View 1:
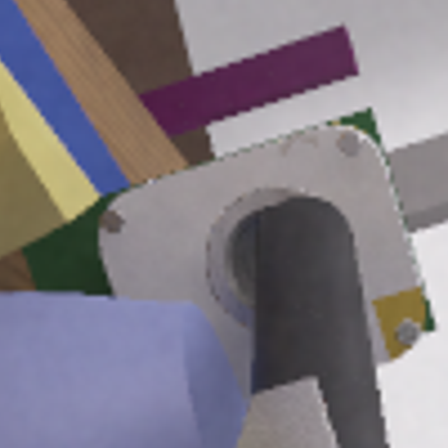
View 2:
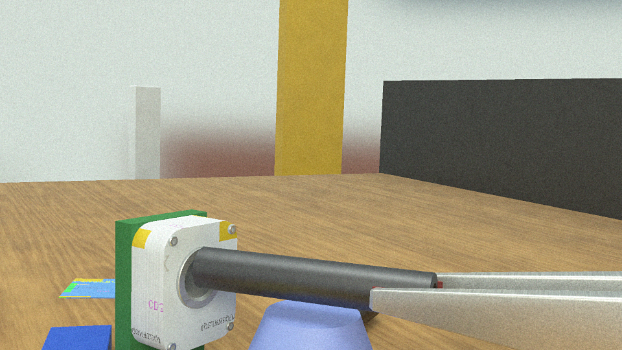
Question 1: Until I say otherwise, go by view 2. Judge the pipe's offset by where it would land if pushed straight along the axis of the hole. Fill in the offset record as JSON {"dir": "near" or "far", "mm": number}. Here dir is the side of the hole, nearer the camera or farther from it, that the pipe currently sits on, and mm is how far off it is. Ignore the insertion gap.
{"dir": "near", "mm": 4.8}
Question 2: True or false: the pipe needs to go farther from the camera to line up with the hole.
True
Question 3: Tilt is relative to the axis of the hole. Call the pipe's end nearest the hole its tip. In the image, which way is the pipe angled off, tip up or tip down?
Tip down
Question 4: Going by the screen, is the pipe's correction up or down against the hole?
The correction is down on the screen.
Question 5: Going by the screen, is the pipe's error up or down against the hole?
The error is up on the screen.
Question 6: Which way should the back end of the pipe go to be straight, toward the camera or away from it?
Toward the camera, by 15°.
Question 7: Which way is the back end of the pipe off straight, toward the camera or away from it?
Away from the camera, by 15°.
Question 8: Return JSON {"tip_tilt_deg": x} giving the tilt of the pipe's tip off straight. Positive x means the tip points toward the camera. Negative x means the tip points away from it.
{"tip_tilt_deg": 15}
